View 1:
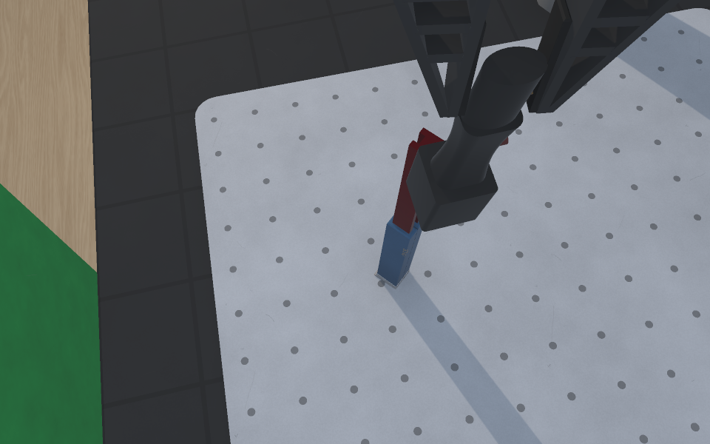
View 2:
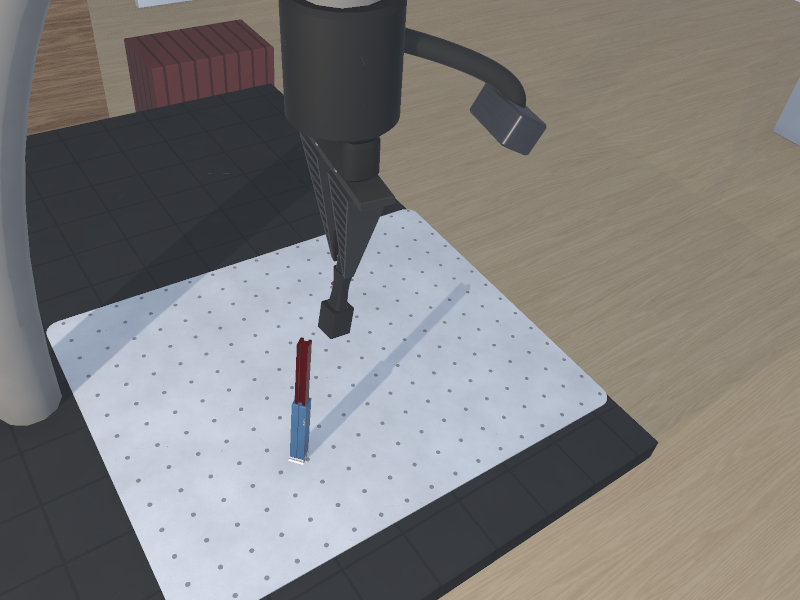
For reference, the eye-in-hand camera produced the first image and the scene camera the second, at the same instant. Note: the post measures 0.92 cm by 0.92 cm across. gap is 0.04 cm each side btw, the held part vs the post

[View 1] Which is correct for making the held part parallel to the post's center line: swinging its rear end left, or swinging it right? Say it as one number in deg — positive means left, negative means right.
4
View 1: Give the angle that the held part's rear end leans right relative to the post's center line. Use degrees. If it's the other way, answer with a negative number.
4
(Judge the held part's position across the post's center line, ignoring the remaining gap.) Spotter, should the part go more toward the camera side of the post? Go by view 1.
No
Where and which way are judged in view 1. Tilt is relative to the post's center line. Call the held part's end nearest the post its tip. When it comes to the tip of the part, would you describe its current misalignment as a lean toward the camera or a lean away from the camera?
Away
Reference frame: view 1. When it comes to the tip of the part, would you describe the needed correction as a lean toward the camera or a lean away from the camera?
Toward
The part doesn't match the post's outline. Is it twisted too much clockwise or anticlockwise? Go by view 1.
clockwise
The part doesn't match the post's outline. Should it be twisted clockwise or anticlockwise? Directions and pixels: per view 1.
anticlockwise
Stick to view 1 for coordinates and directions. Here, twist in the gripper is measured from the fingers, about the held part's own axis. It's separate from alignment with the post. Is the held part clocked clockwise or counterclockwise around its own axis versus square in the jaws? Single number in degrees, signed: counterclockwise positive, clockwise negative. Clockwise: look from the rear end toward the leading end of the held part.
12
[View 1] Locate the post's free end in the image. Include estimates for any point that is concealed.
(426, 142)
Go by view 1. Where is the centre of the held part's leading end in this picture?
(441, 199)
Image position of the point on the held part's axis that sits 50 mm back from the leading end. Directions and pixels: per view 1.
(481, 125)
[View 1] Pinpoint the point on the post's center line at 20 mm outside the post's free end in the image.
(435, 109)
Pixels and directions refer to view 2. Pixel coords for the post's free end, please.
(304, 342)
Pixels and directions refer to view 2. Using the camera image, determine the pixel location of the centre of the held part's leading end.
(333, 329)
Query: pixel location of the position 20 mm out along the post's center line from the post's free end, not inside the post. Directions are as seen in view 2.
(305, 322)
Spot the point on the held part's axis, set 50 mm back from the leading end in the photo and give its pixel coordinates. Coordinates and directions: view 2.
(342, 277)
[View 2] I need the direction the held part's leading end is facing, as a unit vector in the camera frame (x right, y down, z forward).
[-0.18, 0.81, 0.56]
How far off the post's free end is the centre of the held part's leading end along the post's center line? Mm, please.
5.1 mm
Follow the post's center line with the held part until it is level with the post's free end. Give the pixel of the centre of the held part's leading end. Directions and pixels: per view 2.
(333, 334)
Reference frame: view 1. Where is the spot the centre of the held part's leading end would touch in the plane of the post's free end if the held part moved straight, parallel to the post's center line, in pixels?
(438, 206)
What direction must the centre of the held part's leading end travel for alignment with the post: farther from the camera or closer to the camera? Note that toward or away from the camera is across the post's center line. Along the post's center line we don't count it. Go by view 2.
closer
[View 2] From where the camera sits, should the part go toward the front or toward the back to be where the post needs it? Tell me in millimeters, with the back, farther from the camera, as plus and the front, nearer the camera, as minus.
-11.0 mm
